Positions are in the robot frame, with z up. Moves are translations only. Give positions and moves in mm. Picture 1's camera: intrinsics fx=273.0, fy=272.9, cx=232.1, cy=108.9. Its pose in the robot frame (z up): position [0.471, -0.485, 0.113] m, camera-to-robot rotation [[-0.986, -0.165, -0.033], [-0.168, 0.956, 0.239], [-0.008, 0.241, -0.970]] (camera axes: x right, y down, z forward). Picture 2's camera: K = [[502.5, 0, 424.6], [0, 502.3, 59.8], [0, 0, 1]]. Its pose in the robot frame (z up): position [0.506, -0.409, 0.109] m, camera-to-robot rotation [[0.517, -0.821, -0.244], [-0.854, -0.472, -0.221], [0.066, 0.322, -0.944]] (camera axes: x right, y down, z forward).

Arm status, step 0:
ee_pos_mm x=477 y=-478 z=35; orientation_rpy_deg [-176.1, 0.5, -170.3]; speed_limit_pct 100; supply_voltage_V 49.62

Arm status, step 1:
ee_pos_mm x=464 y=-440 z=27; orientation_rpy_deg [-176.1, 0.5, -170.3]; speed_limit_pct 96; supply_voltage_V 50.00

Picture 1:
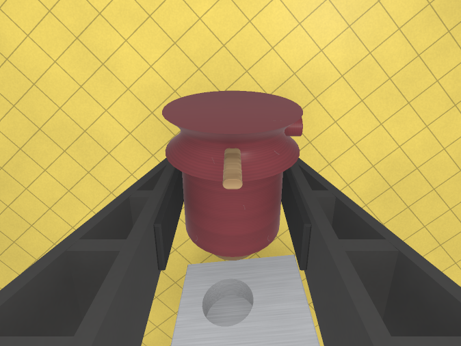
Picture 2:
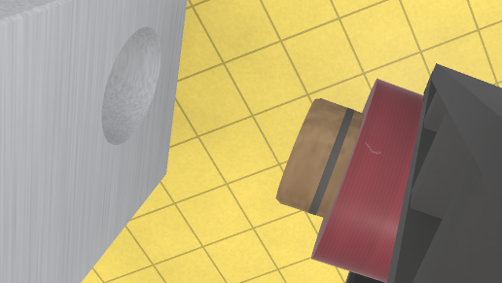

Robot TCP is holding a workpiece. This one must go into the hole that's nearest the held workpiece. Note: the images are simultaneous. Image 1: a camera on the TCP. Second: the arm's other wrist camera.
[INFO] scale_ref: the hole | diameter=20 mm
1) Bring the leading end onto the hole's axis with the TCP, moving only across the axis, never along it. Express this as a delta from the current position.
x=5 y=1 z=-1
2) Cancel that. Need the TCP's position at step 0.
x=477 y=-478 z=35
